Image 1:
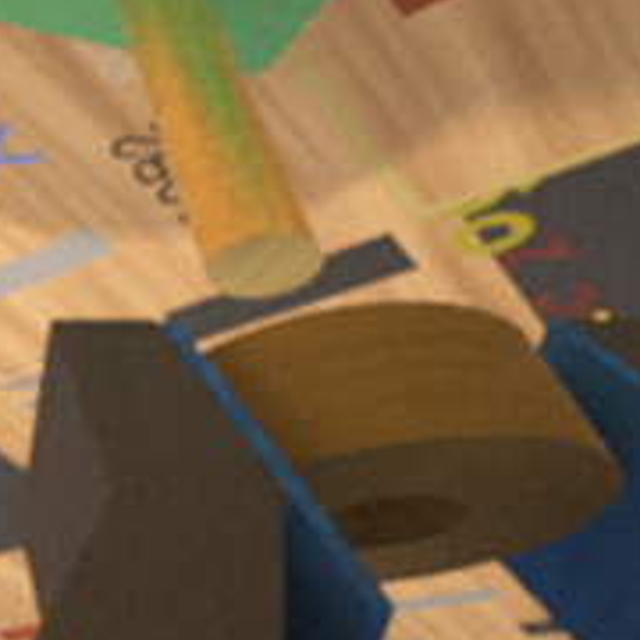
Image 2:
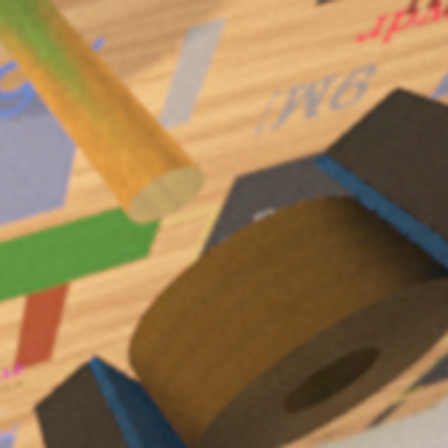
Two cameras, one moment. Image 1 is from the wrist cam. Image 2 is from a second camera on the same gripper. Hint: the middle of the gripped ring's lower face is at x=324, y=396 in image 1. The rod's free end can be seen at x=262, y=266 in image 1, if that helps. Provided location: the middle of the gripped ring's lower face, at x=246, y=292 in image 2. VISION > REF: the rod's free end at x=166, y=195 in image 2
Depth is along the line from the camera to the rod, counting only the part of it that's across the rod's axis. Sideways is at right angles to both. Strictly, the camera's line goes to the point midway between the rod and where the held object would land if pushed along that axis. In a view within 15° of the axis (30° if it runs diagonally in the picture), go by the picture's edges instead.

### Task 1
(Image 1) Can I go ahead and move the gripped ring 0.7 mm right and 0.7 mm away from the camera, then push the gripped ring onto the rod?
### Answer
No. That move goes the wrong way. Swing the gripped ring's back end 4.0 degrees left and 3.0 degrees towards the camera, pivoting on its leading end. Shift the gripped ring 0.7 mm left and 0.7 mm away from the camera. Then slide it straight on.
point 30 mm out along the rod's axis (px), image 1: x=399, y=620
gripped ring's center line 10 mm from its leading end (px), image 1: x=385, y=523
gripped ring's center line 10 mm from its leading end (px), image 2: x=330, y=381
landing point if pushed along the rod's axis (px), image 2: x=164, y=192
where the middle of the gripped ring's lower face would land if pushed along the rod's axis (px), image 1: x=270, y=260
